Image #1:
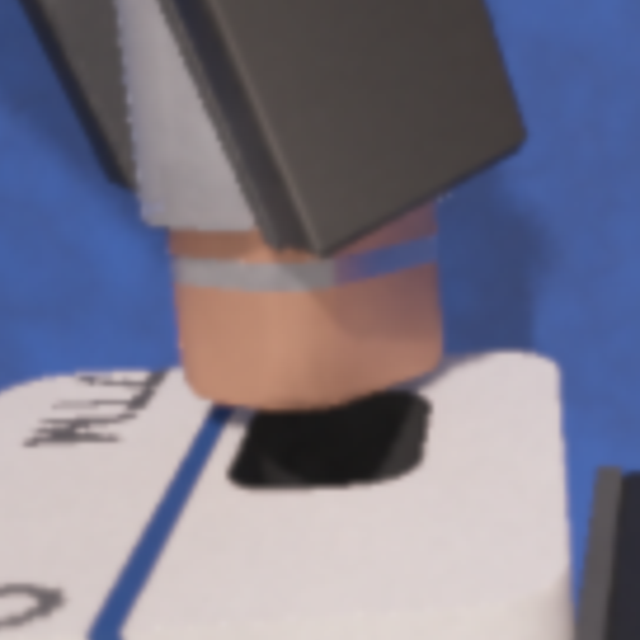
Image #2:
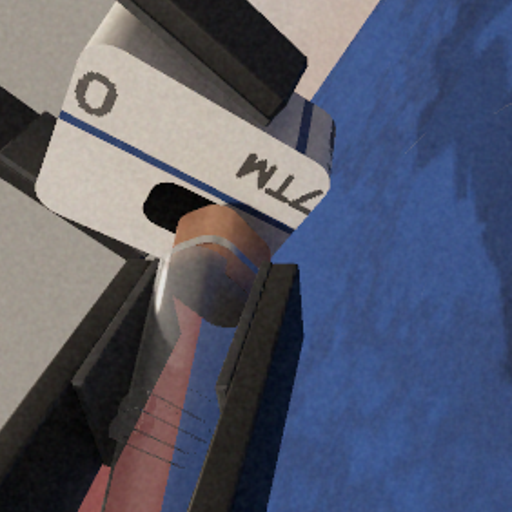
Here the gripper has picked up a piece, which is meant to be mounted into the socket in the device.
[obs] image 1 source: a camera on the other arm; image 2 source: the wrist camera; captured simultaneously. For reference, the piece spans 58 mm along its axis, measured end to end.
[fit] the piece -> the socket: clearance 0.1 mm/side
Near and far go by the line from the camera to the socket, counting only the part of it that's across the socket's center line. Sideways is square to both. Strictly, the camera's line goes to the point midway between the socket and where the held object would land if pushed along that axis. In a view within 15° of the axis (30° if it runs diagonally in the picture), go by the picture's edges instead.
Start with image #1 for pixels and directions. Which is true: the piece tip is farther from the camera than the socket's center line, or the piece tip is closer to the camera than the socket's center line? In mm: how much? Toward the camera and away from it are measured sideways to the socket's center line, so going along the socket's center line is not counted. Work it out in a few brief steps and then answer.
Image #1: tip at [320, 376], socket at [334, 437]
Image #2: tip at [226, 237], socket at [194, 218]
Let g be the gap along the axis, d the offset away from image #1's camera, and s the offset to the right in image #1
s ≈ -0.4 mm
In image #1 it looks 4.3 mm out along the axis: 0.94 g + 0.34 d = 4.3
In image #2 it looks 6.7 mm across the axis (right is positive): 1.0 d - 0.02 s = 6.7
Solving: g = 2.2 mm, d = 6.7 mm
Answer: Farther, 6.7 mm

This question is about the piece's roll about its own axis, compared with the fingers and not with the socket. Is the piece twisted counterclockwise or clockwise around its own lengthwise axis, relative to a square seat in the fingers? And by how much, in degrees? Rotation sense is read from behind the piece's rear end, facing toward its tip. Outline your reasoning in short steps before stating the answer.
Across its tip, its midline runs from [253, 368] to [390, 385]
Square in the fingers, that would run from [280, 362] to [362, 392]
So it's rolled about 25° counterclockwise
Answer: Counterclockwise, 25 degrees

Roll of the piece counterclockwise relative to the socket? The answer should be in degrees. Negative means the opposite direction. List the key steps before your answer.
Across its tip, its midline runs from [253, 368] to [390, 385]
Matched to the socket, that would run from [234, 378] to [404, 375]
So it's rolled about 29° clockwise
Answer: -29

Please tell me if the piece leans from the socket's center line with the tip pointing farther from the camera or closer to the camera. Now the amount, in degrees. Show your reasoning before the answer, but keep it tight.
Tip at [320, 376]
10 mm back along its center line: [308, 232]
If it were straight, that would be at [300, 235]
The difference has a component of 2.7 px farther from the camera
At about 3.32 px/mm, that's 2.7 / 3.32 = 0.8 mm
Its rear end leans asin(0.8 / 10) = 5° that way, so its tip points closer to the camera
Answer: Closer, 5 degrees
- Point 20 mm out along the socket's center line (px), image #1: [291, 132]
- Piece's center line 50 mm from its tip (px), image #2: [185, 495]
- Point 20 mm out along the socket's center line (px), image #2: [168, 298]
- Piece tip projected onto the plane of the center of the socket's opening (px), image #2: [228, 229]
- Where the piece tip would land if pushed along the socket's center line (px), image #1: [324, 405]

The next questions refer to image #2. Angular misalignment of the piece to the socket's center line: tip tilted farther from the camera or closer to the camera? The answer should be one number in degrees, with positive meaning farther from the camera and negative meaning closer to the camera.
-3

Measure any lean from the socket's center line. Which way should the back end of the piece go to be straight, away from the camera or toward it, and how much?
Toward the camera, 3 degrees.
